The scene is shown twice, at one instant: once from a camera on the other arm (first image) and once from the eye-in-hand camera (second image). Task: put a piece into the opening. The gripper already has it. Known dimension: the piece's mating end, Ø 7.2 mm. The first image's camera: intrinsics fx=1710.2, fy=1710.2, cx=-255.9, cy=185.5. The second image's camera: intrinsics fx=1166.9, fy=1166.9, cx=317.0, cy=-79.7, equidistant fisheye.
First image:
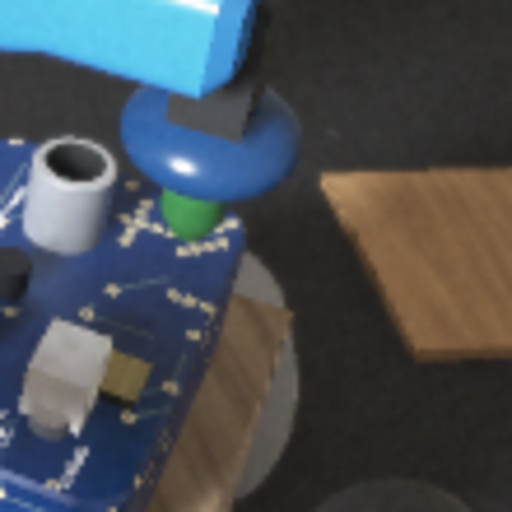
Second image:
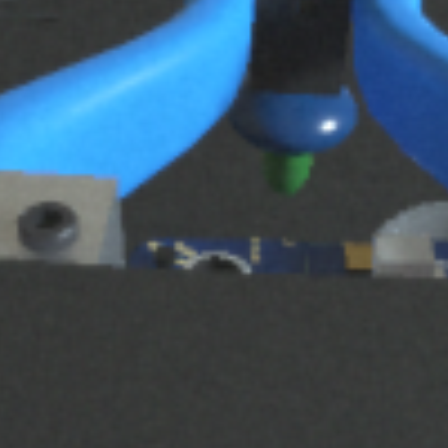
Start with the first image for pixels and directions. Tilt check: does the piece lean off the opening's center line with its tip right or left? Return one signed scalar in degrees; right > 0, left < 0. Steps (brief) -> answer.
Tip at [188, 229]
20 mm back along its center line: [220, 92]
If it were straight, that would be at [224, 86]
The difference has a component of 3.2 px left
At about 9.84 px/mm, that's 3.2 / 9.84 = 0.3 mm
Its tail end leans asin(0.3 / 20) = 1° that way, so its tip points right
=> 1
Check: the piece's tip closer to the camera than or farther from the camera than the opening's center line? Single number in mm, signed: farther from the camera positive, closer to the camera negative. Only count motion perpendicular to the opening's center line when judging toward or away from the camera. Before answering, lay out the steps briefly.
The first image: tip at [188, 229], opening at [75, 162]
The second image: tip at [283, 187], opening at [215, 273]
Let g be the gap along the axis, d the offset away from the first image's camera, and s the offset to the right in the first image
s ≈ 14.2 mm
In the first image it looks -5.2 mm out along the axis: 0.79 g + 0.61 d - 0.03 s = -5.2
In the second image it looks 10.6 mm across the axis (right is positive): -0.99 d - 0.12 s = 10.6
Solving: g = 3.6 mm, d = -12.4 mm
=> -12.4
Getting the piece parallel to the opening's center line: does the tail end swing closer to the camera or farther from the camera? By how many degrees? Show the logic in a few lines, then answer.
If it were straight, the piece would be seen about 51° from end-on
It's seen about 48° from end-on
Its tail end leans 51 - 48 = 3° closer to the camera, so its tip points farther from the camera
=> Farther, 3°
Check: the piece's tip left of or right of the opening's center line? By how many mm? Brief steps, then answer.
Tip at [188, 229], opening at [75, 162]
Gap along the axis ≈ 3.6 mm
Pushed straight in, it lands at [182, 252]
Its miss has a component of 123.5 px right
Scale that way ≈ 8.71 px/mm
Offset = 123.5 / 8.71 = 14.2 mm
=> Right, 14.2 mm
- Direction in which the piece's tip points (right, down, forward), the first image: [0.01, 0.74, 0.68]
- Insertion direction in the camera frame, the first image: [-0.03, 0.77, 0.64]
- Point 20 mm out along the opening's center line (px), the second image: [213, 158]
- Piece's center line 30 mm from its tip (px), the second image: [300, 14]
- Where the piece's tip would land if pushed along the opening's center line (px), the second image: [283, 206]
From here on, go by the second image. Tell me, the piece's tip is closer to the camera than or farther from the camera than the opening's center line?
Farther
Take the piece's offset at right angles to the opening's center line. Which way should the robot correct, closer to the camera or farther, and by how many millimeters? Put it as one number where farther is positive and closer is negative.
-16.0 mm
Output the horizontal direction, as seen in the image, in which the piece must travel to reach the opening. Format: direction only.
left
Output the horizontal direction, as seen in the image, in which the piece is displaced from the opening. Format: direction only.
right
